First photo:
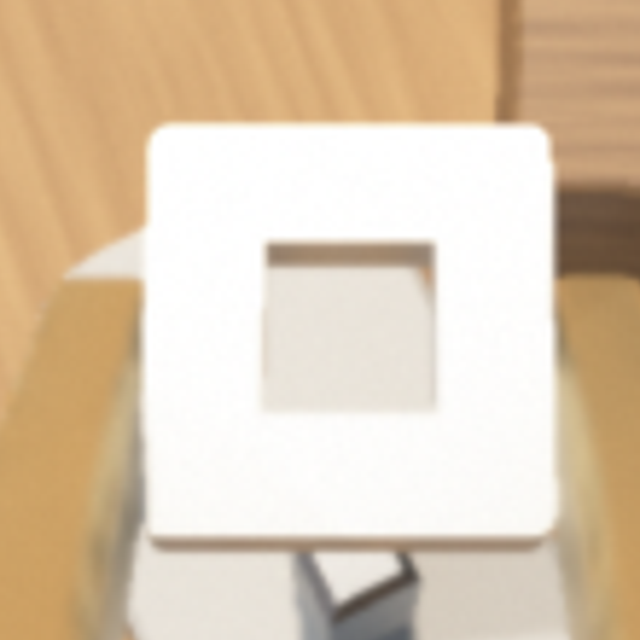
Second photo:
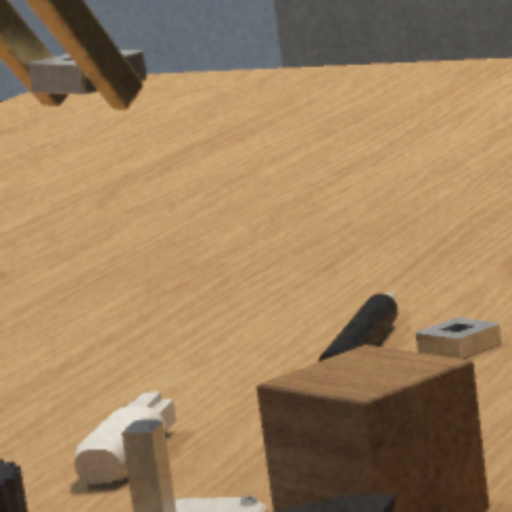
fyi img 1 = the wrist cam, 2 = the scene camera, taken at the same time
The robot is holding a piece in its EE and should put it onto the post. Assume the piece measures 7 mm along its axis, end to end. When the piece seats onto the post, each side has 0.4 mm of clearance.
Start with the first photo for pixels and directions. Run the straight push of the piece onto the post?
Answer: No. Twist the piece 26 degrees counterclockwise, as seen from its top. Then push it straight on.
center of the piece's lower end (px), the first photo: (349, 352)
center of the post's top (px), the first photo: (353, 553)
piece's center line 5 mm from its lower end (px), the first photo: (349, 332)
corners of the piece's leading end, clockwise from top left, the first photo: (161, 161), (539, 161), (546, 553), (148, 554)
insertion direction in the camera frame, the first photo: [-0.04, 0.40, 0.92]
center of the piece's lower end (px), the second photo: (90, 86)
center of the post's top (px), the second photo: (141, 422)
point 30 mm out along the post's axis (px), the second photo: (122, 298)
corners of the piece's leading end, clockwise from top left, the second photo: (30, 92), (94, 77), (149, 79), (85, 95)
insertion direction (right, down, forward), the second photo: [0.09, 0.96, 0.27]
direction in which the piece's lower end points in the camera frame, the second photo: [0.09, 0.96, 0.27]
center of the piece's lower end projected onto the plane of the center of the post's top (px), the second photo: (140, 422)
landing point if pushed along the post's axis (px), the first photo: (349, 554)
